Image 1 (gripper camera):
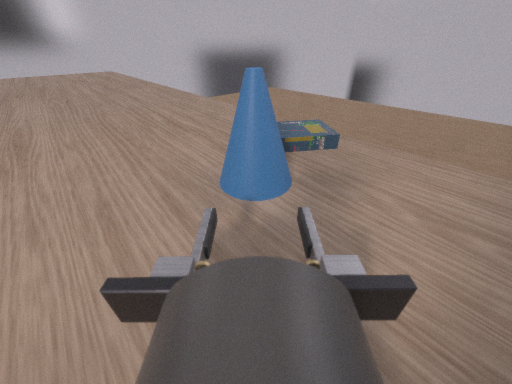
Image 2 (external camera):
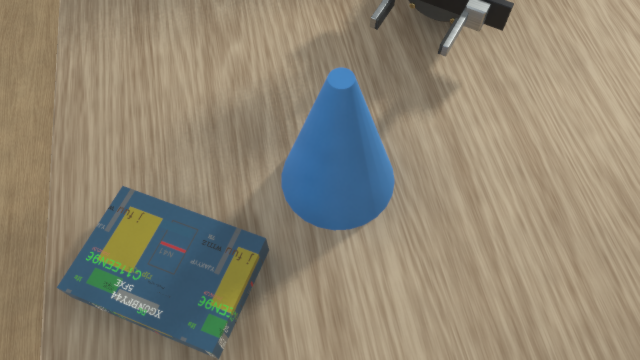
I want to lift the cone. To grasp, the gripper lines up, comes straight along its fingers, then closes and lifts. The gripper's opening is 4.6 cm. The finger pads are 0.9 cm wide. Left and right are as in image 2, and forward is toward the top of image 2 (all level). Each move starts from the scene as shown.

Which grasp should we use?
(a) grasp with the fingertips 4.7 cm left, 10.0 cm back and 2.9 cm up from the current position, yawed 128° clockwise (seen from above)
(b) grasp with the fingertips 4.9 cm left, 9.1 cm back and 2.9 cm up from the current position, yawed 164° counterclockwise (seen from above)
(b)
